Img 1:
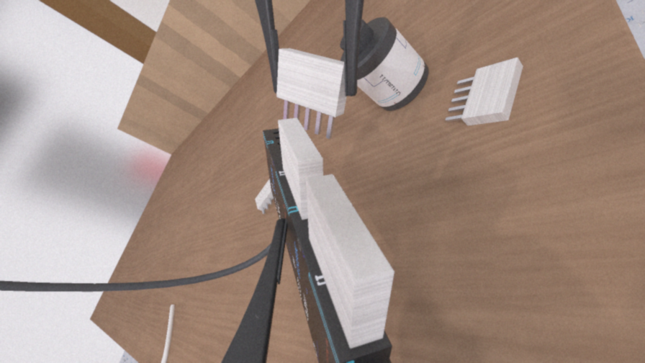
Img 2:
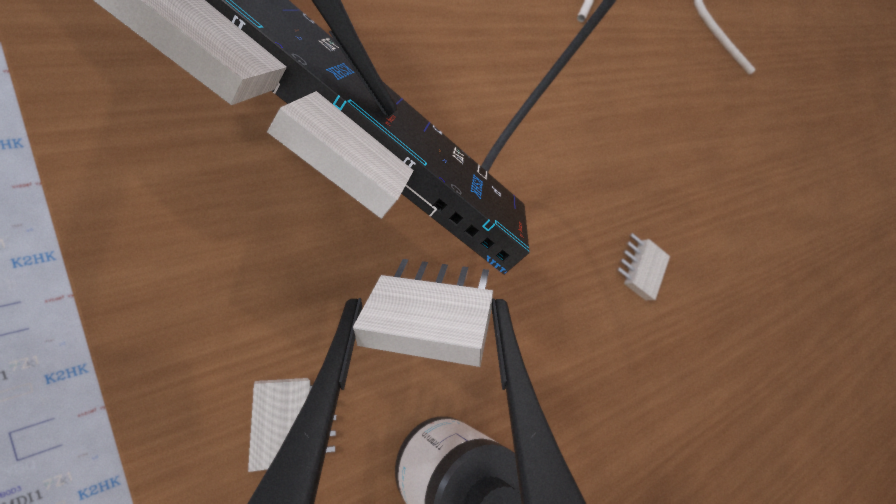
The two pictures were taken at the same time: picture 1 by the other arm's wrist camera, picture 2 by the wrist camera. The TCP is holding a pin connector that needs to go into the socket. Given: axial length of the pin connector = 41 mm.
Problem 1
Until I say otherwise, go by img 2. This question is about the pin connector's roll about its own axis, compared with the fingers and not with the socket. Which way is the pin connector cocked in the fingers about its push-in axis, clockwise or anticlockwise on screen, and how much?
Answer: anticlockwise, 1.8°

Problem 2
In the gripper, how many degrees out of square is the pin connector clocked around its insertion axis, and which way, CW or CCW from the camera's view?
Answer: 1.8° CCW

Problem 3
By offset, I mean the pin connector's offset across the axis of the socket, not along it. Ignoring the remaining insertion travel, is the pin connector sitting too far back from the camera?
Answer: Yes.

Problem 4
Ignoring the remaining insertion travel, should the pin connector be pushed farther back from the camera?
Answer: No.

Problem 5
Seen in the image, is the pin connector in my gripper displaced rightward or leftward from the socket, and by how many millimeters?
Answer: Leftward, 7.8 mm

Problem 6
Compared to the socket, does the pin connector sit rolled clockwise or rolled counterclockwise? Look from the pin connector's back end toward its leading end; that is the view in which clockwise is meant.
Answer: counterclockwise

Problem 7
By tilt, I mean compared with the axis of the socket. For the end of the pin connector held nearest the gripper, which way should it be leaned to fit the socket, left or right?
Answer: right

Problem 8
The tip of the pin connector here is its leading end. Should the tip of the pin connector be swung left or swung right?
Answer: It should be swung left.

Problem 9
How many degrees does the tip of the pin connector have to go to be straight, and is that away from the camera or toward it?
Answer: 7.1°, away from the camera

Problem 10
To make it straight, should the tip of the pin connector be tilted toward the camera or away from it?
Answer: The tip should be tilted 7.1° away from the camera.

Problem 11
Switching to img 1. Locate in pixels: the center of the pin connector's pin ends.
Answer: [306, 129]

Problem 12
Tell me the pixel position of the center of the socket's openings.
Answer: [281, 142]

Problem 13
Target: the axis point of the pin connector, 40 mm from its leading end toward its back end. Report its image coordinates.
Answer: [314, 58]

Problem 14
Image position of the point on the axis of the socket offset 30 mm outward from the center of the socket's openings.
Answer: [275, 91]

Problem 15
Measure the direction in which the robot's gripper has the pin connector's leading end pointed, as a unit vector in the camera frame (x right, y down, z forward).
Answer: [-0.13, 0.84, 0.52]

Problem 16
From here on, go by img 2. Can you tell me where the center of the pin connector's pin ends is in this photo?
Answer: [445, 266]

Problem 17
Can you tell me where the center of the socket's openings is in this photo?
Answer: [472, 231]

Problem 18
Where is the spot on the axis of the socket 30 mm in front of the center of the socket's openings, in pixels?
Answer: [466, 275]

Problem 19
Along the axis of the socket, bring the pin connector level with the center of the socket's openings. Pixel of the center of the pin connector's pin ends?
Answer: [447, 258]

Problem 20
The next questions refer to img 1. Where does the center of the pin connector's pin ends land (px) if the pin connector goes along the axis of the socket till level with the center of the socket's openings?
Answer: [307, 138]
